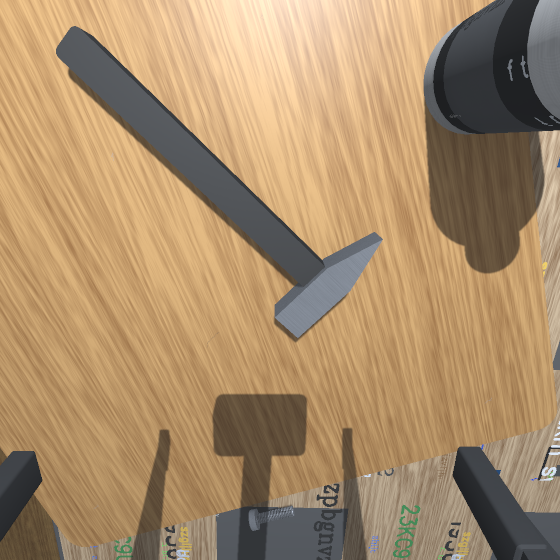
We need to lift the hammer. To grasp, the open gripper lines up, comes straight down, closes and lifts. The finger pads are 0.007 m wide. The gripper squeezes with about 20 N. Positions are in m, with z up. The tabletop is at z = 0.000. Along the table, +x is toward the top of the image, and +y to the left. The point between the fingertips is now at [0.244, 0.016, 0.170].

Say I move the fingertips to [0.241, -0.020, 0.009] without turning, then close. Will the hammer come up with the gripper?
Yes

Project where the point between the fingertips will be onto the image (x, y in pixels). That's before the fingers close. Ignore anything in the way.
[319, 271]

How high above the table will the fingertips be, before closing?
0.009 m
